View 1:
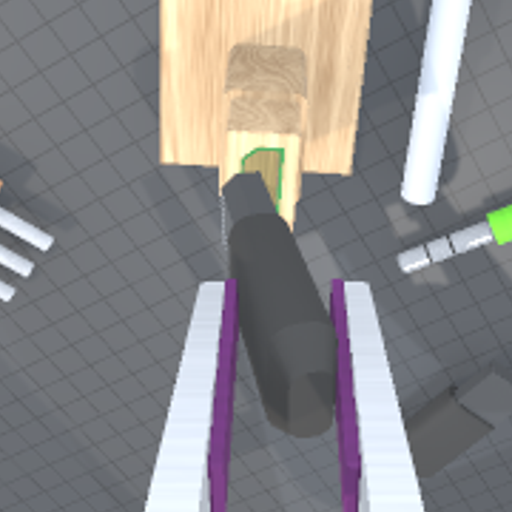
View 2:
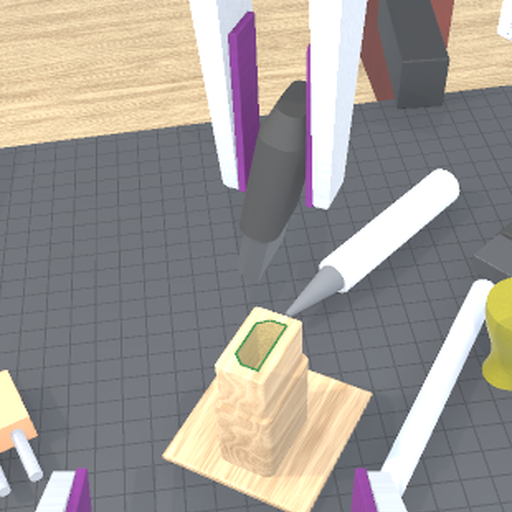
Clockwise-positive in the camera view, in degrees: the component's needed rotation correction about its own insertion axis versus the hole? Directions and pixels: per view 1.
4.0°
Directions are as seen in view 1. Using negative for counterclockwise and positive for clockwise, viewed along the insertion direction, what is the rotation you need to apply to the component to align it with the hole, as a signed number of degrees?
+4.0°
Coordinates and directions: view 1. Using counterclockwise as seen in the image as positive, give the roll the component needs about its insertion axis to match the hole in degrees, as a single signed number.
-4.0
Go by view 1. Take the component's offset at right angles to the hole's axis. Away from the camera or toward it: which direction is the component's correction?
Away from the camera.
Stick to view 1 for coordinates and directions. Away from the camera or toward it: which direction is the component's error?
Toward the camera.
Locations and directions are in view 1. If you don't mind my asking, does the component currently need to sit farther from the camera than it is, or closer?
farther
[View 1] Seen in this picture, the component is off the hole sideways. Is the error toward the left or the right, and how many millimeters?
Toward the left, 3.8 mm
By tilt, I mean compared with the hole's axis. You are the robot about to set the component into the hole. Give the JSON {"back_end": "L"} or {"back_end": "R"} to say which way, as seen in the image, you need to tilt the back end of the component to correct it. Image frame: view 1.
{"back_end": "L"}
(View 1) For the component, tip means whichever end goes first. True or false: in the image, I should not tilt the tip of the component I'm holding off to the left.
True
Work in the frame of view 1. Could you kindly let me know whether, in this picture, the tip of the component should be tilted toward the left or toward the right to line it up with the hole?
The tip should be tilted toward the right.
